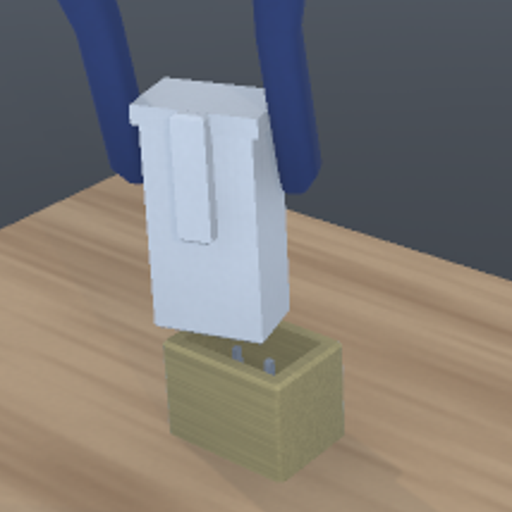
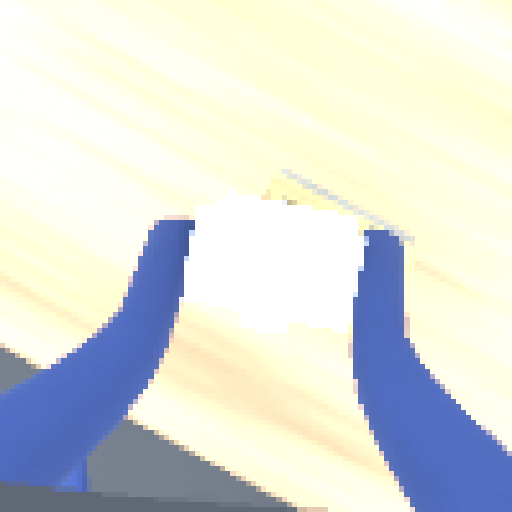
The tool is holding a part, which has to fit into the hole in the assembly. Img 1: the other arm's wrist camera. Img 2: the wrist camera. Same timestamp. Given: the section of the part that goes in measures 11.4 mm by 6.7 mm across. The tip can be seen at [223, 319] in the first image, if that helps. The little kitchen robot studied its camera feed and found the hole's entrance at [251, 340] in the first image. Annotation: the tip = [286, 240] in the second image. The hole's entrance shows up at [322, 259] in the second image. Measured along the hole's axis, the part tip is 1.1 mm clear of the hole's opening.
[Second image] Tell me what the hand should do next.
Twist the part 17° clockwise, as seen from its rear end. Move the part 3 mm right and 2 mm down in the image. Then guide it straight in.
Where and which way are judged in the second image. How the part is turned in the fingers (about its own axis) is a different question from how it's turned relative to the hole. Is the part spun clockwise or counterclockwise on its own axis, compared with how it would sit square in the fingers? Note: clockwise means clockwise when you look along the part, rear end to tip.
clockwise
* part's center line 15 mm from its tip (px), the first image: [214, 180]
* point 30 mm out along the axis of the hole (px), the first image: [235, 50]
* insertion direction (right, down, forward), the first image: [0.02, 0.94, 0.33]
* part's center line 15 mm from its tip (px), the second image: [278, 258]
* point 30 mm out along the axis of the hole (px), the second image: [313, 302]
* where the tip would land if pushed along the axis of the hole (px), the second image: [287, 239]
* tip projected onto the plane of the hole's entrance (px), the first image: [223, 329]
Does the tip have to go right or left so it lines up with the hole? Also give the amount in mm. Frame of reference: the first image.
3 mm right
